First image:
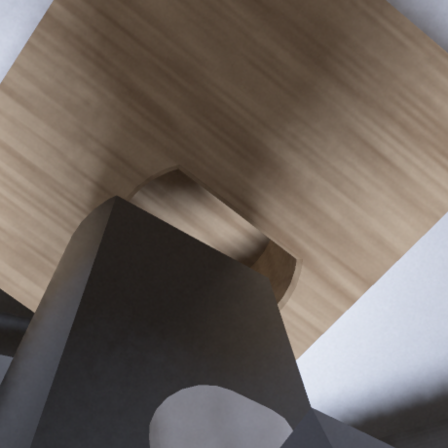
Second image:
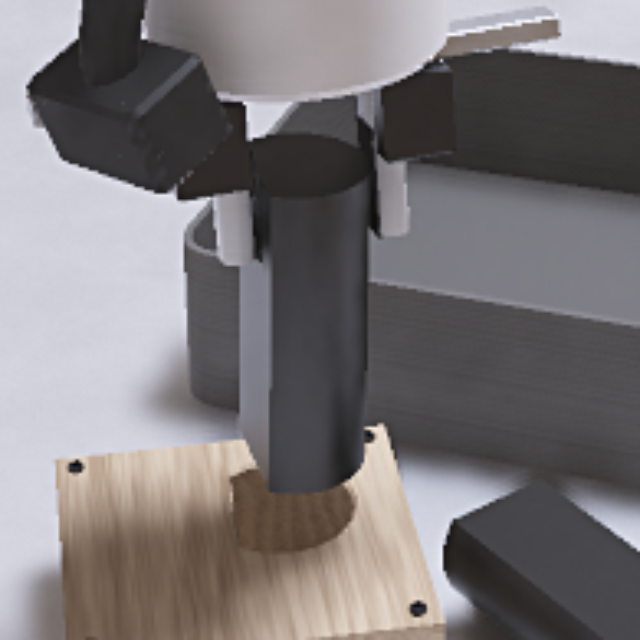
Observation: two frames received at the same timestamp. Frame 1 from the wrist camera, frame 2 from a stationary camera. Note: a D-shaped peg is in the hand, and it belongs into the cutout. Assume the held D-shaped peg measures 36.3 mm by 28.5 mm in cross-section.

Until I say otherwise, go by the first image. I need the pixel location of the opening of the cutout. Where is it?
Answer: [202, 257]
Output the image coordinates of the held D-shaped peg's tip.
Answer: [163, 284]
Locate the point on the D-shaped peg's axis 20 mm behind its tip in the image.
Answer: [159, 343]
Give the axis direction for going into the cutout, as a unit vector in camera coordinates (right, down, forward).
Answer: [0.11, -0.33, 0.94]
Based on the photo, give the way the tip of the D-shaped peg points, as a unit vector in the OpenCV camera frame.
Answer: [0.11, -0.37, 0.92]
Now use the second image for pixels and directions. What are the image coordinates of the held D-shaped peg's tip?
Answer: [293, 453]
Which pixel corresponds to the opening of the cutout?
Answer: [279, 504]
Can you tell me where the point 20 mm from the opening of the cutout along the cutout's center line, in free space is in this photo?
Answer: [277, 437]
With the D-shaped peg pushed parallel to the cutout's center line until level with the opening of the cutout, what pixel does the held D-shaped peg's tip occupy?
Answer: [295, 520]
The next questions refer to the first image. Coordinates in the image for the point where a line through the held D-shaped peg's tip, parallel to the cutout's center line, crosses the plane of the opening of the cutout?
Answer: [164, 247]
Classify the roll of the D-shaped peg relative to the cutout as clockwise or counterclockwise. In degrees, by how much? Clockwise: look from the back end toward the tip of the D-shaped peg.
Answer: 8.1° counterclockwise
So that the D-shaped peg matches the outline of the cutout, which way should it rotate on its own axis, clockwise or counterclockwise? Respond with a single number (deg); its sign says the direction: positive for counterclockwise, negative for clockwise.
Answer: -8.1
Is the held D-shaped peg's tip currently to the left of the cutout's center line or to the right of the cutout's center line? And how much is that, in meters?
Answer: 0.0076 m left
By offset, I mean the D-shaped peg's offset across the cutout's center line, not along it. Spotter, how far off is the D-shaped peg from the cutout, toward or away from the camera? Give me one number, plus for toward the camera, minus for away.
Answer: +2.6 mm
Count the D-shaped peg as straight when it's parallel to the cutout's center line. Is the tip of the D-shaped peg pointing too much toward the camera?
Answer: Yes
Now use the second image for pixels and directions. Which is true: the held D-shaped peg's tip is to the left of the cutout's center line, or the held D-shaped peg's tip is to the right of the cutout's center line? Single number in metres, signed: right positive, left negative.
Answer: 0.0039
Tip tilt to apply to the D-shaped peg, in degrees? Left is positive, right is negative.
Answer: -1.9°
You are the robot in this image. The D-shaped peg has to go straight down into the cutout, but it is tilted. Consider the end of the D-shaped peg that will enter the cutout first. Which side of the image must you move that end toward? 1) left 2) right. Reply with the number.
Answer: 2
